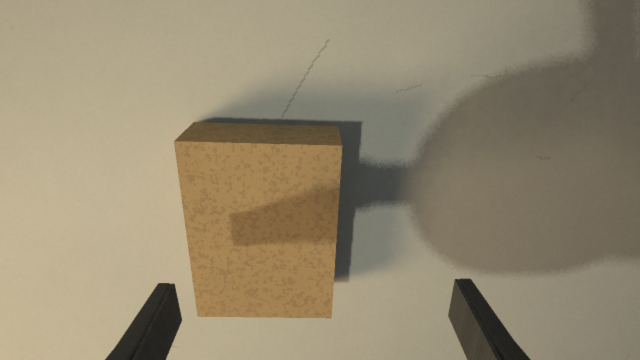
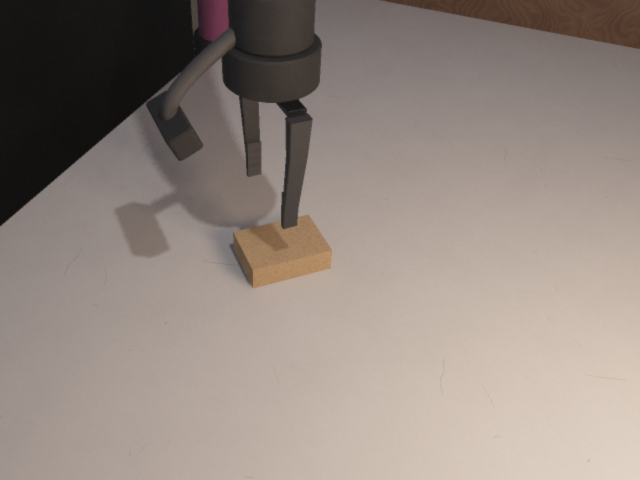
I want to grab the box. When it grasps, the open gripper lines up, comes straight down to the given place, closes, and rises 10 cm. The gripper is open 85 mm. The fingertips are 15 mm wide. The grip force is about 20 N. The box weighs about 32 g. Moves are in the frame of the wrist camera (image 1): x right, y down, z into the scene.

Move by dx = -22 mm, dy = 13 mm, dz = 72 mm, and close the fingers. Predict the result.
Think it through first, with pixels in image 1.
Open fingertips: [188, 281] and [357, 278]
Their height above the table: 3 mm
Way in: clear.
The fingers overlap it by 22 mm from their tips.
Width at the pads: 60 mm
Once gripped, the pads press on it head-on.
Weight: about 32 g
Center of mass: [265, 224], 39 mm horizontally from the middle of where it's gripped
The pads can hold that.
Answer: It's held firmly, and lifts cleanly.
